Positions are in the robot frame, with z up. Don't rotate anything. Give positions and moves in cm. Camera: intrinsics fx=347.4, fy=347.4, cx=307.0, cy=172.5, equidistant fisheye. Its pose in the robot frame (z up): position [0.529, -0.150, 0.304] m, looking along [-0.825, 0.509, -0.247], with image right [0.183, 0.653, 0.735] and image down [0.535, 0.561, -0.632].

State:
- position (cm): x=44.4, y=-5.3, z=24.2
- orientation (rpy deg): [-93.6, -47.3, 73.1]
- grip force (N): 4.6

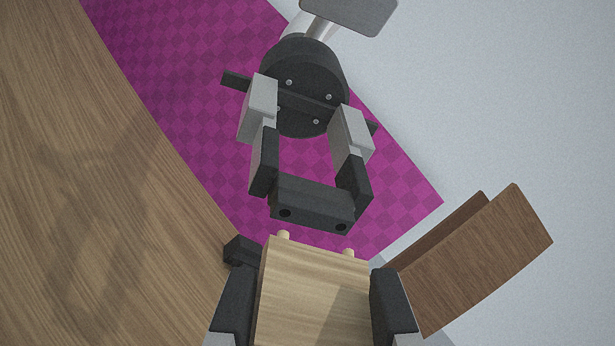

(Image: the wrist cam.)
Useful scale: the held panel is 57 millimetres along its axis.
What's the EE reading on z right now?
24.2
